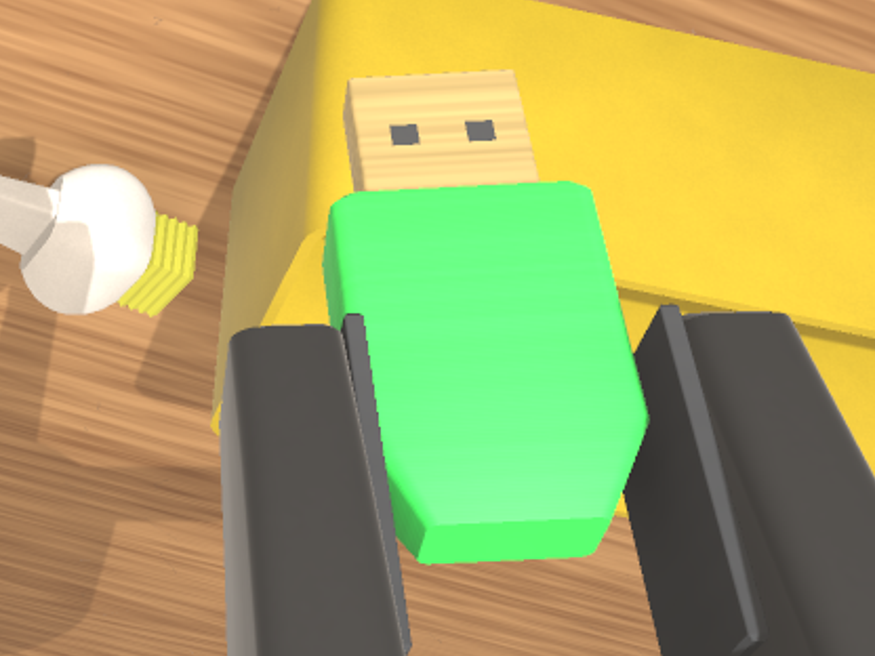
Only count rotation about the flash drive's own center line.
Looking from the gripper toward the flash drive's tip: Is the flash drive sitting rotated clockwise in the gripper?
No
